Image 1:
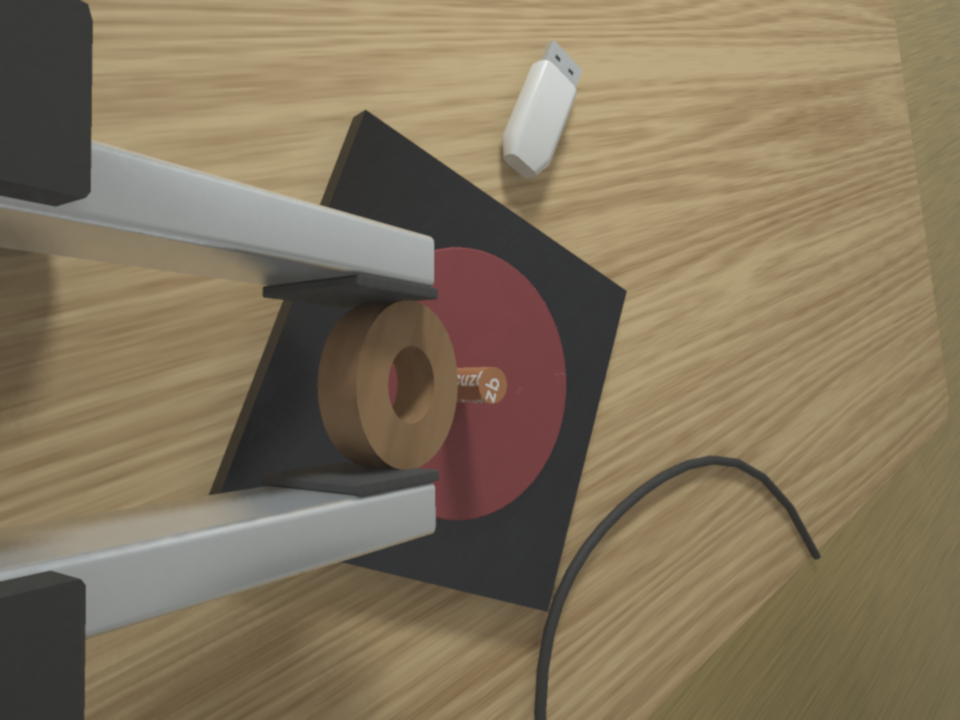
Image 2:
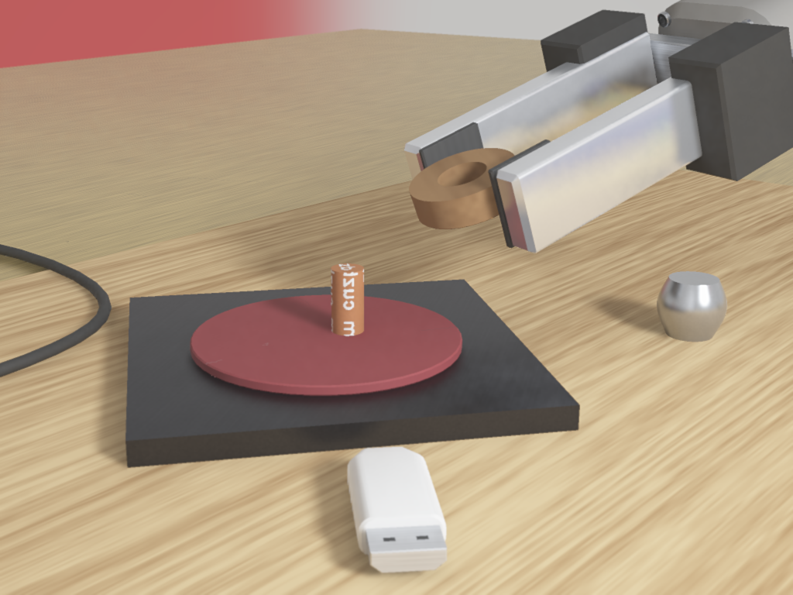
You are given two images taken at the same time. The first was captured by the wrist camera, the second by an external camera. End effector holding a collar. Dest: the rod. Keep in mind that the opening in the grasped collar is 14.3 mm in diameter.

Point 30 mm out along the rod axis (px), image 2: (346,157)
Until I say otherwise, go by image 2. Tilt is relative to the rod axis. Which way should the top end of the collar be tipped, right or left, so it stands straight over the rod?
It should be tipped right.
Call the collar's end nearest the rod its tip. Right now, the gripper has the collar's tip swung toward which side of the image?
Right
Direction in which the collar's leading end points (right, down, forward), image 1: [-0.86, 0.01, 0.51]
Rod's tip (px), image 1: (493,385)
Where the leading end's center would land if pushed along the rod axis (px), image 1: (341,384)
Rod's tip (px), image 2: (347,268)
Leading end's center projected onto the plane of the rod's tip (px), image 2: (469,247)
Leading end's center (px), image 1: (374,384)
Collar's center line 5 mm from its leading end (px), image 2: (465,186)
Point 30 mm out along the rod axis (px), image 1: (584,385)
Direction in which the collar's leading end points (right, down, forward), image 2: [0.30, 0.83, 0.46]
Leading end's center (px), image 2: (470,201)
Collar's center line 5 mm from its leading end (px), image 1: (395,384)
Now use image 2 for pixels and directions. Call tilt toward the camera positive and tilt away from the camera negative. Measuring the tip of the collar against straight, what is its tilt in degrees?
-11.7°
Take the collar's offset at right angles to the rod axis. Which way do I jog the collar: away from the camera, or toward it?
toward
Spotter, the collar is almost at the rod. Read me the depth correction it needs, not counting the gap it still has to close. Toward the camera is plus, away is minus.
+21.9 mm
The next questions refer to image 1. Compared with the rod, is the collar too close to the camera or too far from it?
Too close
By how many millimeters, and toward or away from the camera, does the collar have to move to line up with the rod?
40.2 mm away from the camera.
